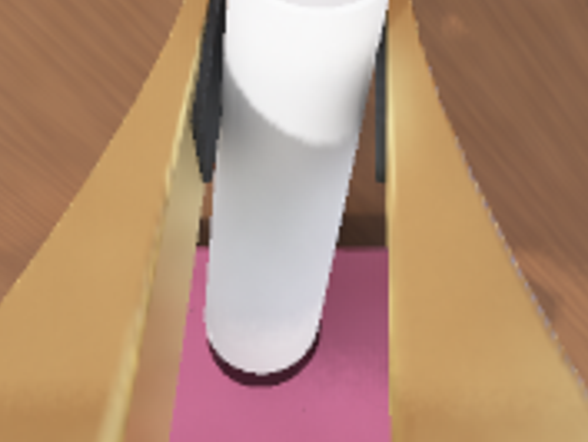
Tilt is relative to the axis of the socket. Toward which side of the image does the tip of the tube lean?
Left

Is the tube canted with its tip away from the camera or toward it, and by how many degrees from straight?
Tip away from the camera, 2°

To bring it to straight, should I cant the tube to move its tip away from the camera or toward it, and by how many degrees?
Tip toward the camera, 2°

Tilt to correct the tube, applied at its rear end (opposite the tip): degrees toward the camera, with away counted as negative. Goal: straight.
-2°
